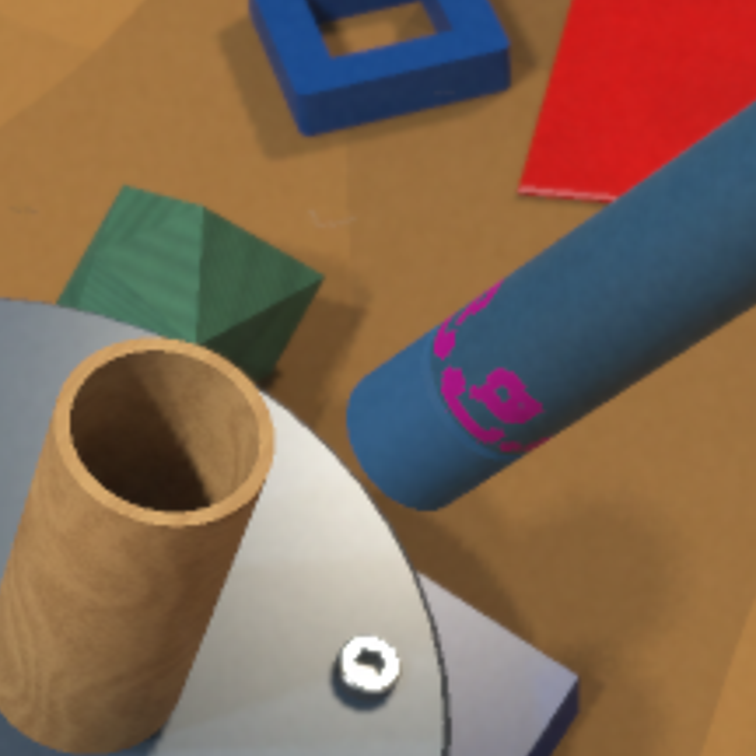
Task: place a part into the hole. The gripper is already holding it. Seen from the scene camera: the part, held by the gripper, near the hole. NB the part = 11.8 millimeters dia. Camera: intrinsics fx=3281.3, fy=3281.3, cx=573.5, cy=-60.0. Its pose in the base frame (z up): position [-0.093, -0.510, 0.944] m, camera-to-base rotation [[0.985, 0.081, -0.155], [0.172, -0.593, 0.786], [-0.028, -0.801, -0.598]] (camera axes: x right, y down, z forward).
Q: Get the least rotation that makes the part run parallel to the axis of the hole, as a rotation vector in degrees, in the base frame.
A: [1, -23, -3]
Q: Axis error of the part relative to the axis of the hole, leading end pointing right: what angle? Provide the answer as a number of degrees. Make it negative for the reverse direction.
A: -23
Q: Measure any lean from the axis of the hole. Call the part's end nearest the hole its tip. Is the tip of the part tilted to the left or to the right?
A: The tip is tilted to the left.
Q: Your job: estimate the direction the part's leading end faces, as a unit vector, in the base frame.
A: [-0.67, 0.06, -0.74]
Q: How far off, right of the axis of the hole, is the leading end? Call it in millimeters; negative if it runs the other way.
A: 17
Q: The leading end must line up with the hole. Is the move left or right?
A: Left
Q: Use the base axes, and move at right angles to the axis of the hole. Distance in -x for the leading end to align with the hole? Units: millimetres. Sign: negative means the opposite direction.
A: 17
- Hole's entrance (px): (165, 429)
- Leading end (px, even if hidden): (400, 445)
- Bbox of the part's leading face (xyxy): [349, 386, 450, 504]
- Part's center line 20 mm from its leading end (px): (563, 334)
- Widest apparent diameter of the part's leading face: 127 px
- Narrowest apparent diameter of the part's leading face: 88 px
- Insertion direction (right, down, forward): [-0.28, 0.66, 0.69]
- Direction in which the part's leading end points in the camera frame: [-0.63, 0.50, 0.59]
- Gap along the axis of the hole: 5 mm
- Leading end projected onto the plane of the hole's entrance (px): (385, 480)
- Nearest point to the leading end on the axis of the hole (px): (178, 393)
